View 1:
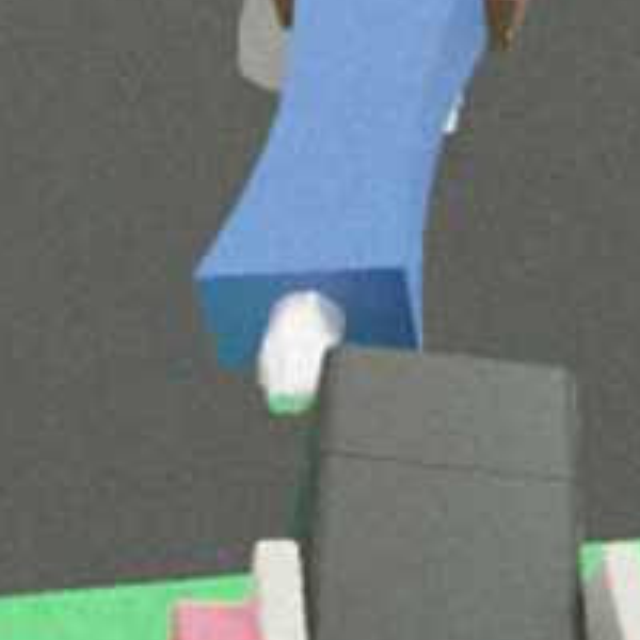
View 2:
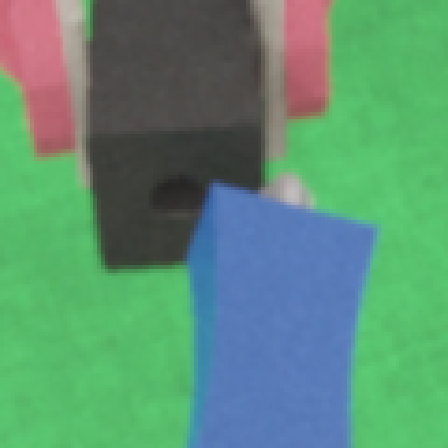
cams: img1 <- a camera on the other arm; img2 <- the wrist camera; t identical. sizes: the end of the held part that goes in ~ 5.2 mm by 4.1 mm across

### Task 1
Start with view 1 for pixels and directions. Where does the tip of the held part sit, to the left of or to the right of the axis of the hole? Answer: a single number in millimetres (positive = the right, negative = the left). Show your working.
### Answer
Tip at [285, 404], hole at [427, 439]
Gap along the axis ≈ 0.3 mm
Pushed straight in, it lands at [285, 407]
Its miss has a component of 143.7 px to the left
Scale that way ≈ 15.02 px/mm
Offset = 143.7 / 15.02 = 9.6 mm
Answer: -9.6

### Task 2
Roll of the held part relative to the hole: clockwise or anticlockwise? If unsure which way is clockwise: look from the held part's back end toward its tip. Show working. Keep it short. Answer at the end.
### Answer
Across its tip, its midline runs from [270, 404] to [301, 404]
Matched to the hole, that would run from [270, 401] to [301, 407]
So it's rolled about 18° clockwise
Answer: Clockwise

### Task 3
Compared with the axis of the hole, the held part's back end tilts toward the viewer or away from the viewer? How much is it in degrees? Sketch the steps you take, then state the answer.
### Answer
Tip at [285, 404]
30 mm back along its center line: [358, 129]
If it were straight, that would be at [313, 122]
The difference has a component of 4.7 px away from the viewer
At about 10.54 px/mm, that's 4.7 / 10.54 = 0.4 mm
Its back end leans asin(0.4 / 30) = 1° that way, so its tip points toward the viewer
Answer: Away, 1°

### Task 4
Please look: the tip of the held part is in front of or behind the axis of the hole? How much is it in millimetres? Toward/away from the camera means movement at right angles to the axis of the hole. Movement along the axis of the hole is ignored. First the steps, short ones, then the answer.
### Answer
View 1: tip at [285, 404], hole at [427, 439]
View 2: tip at [286, 182], hole at [180, 200]
Let g be the gap along the axis, d the offset away from view 1's camera, and s the offset to the right in view 1
s ≈ -9.6 mm
In view 1 it looks 2.3 mm out along the axis: 0.74 g - 0.67 d - 0.04 s = 2.3
In view 2 it looks -1.3 mm out along the axis: 0.63 g + 0.78 d - 0.05 s = -1.3
Solving: g = 0.3 mm, d = -2.5 mm
Answer: In front, 2.5 mm
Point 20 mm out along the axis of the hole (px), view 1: [433, 239]
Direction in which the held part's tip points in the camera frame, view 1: [-0.26, 0.78, -0.57]
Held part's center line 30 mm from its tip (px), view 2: [268, 426]
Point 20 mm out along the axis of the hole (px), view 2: [185, 354]
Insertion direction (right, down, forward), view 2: [-0.02, -0.63, 0.77]
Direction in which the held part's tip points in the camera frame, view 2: [0.10, -0.64, 0.76]
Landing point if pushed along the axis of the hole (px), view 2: [286, 180]
